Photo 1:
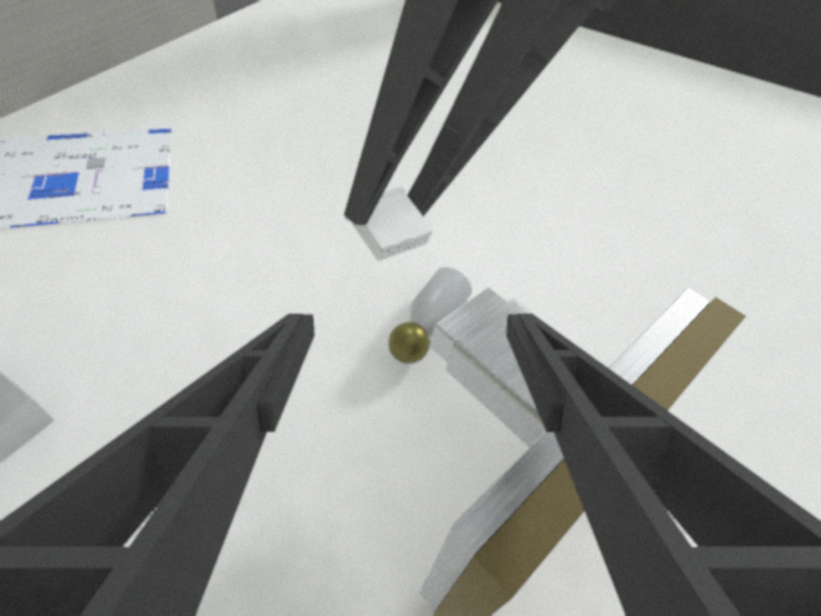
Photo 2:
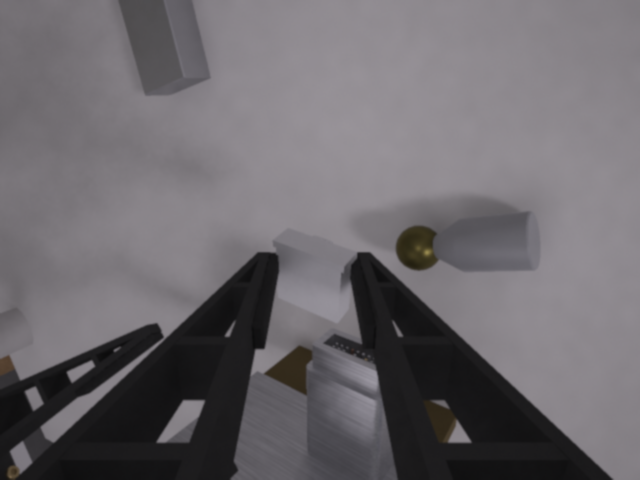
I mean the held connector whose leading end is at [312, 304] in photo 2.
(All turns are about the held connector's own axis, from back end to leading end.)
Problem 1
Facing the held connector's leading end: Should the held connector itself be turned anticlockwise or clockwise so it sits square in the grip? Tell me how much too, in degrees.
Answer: clockwise, 31 degrees

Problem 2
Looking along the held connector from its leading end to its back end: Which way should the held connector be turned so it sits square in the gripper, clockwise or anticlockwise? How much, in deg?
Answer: clockwise, 31 degrees

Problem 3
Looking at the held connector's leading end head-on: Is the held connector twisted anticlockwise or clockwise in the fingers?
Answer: anticlockwise

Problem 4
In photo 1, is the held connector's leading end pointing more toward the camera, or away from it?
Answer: toward

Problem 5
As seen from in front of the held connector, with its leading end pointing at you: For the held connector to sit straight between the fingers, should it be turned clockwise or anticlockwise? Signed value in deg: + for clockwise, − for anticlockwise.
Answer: 31
